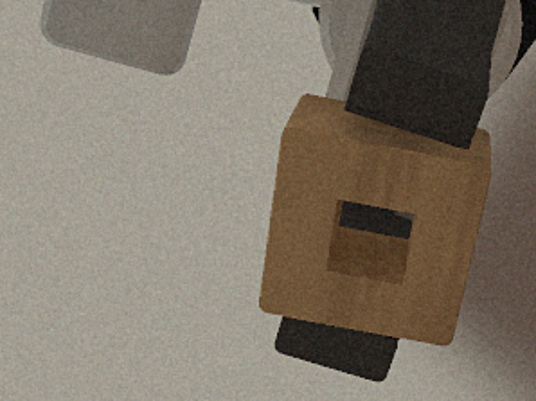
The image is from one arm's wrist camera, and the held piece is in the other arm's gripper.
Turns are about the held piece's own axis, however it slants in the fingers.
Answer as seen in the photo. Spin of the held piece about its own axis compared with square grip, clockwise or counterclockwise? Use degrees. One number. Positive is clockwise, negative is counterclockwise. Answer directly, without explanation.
-7.0
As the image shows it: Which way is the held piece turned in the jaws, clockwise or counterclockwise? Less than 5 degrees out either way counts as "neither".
Counterclockwise
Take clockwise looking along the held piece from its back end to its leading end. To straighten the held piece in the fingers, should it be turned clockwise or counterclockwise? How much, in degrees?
Counterclockwise, 7.0 degrees
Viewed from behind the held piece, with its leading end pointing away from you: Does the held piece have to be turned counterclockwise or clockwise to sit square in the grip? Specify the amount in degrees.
Counterclockwise, 7.0 degrees
